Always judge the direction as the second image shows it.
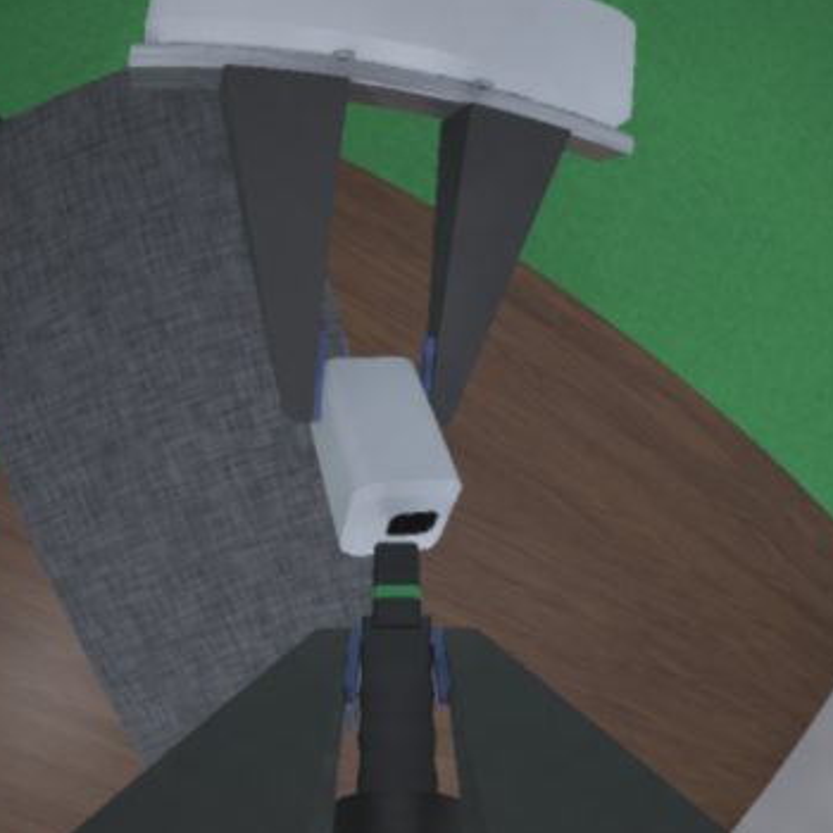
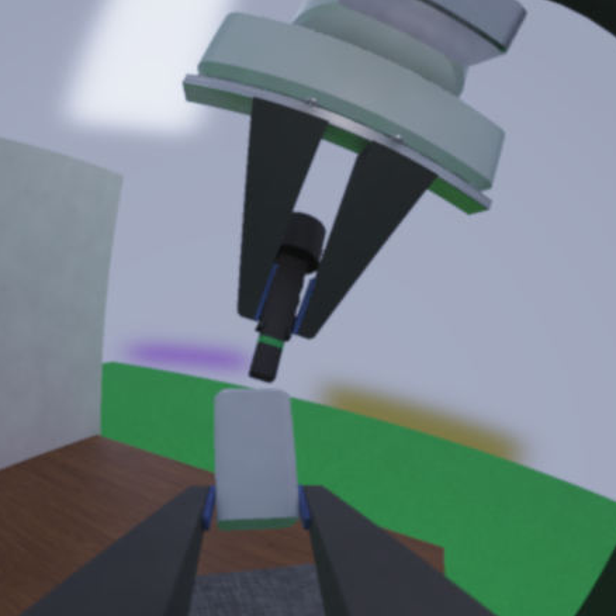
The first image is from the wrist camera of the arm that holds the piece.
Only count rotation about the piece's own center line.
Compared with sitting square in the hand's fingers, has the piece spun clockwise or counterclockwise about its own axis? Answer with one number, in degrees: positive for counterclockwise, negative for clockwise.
0.0
